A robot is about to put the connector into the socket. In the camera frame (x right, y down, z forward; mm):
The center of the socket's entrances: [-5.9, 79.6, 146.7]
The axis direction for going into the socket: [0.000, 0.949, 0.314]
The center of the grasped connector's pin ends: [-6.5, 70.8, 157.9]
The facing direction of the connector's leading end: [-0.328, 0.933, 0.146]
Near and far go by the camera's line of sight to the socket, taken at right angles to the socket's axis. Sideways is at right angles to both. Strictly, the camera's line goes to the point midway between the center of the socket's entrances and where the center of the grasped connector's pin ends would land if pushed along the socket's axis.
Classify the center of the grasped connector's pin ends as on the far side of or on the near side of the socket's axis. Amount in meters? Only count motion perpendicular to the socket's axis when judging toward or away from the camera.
far side, 0.0134 m
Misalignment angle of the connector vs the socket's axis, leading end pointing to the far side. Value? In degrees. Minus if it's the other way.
-8
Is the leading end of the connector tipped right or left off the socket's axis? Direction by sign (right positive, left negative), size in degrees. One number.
-20
